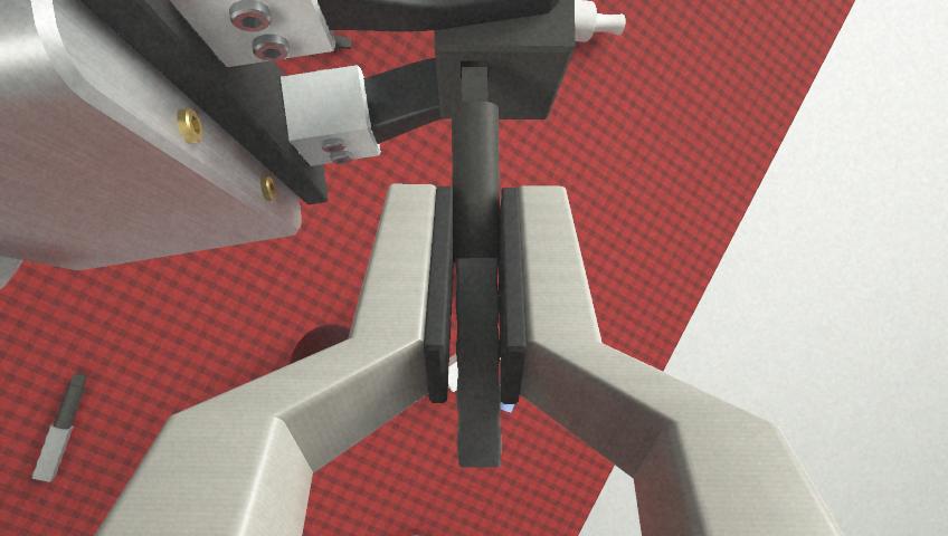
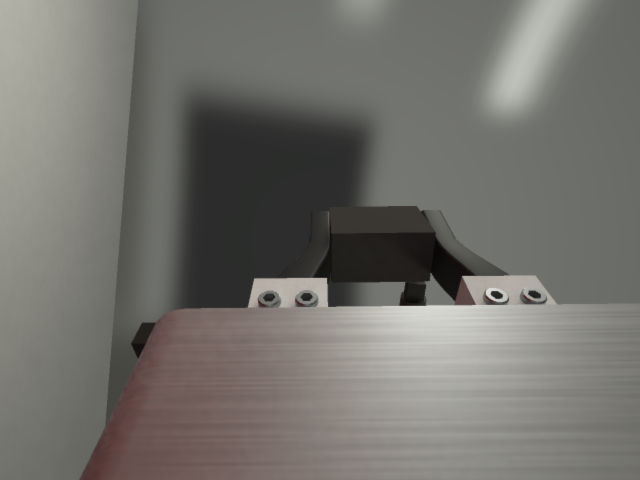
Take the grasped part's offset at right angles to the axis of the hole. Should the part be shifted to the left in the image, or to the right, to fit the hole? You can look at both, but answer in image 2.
It should be shifted to the left.

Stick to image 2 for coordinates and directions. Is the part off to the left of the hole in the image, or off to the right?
It's off to the right.
